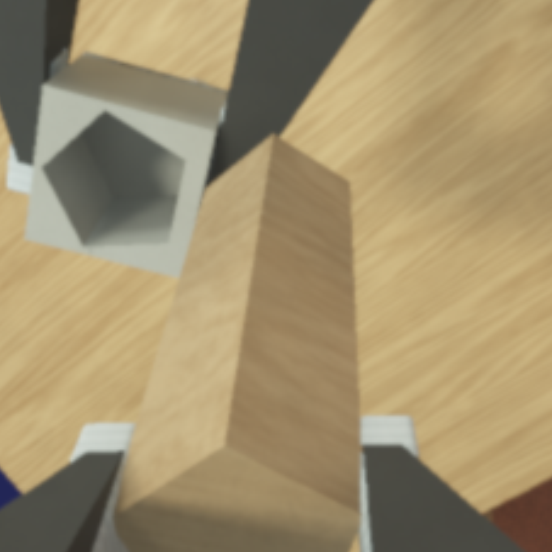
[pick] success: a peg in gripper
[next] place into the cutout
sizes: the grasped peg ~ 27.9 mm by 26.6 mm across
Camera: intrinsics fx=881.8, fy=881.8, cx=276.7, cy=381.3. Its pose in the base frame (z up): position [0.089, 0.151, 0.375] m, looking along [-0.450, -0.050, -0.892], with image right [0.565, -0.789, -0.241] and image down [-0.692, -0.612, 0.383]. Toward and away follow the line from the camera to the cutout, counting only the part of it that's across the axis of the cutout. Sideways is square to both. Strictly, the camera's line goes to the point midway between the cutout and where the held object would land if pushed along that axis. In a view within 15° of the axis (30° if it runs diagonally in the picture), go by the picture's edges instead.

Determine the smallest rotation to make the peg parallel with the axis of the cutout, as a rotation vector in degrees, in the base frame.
[-2, 5, 1]
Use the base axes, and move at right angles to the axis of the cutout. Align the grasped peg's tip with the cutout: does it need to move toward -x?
Yes
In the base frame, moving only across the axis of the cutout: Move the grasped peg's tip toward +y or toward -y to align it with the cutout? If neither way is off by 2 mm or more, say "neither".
+y
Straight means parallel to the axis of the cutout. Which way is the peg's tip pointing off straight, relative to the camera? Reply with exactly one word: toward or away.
toward
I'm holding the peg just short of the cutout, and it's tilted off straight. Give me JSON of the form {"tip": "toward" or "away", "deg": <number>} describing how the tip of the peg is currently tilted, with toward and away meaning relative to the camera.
{"tip": "toward", "deg": 5}
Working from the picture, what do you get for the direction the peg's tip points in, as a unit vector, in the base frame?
[0.06, 0.27, -0.96]
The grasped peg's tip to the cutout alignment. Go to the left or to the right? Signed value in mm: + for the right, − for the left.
-31
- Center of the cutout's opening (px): [116, 187]
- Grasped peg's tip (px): [279, 207]
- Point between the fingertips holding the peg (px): [249, 457]
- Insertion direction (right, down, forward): [0.03, -0.50, 0.86]
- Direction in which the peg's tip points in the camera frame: [0.05, -0.57, 0.82]
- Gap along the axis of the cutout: 1 mm
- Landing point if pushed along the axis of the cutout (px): [279, 205]
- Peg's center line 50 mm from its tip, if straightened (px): [268, 320]
